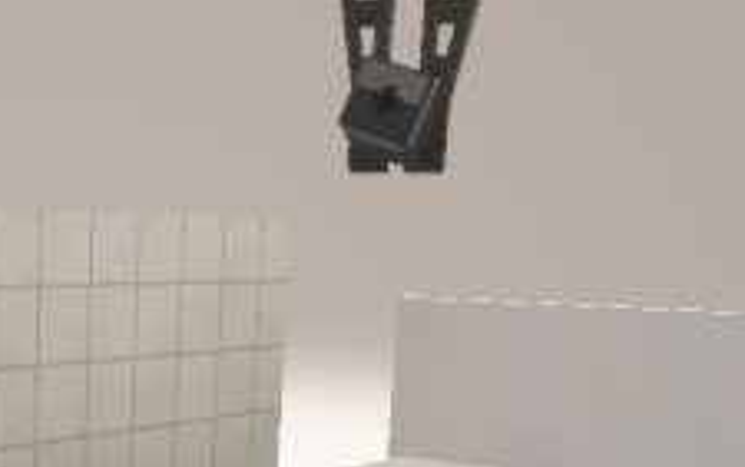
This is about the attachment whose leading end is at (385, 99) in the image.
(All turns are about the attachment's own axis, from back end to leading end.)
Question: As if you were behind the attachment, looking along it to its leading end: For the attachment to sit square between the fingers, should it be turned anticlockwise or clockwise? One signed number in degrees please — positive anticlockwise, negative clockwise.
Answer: -19
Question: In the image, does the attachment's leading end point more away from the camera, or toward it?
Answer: toward
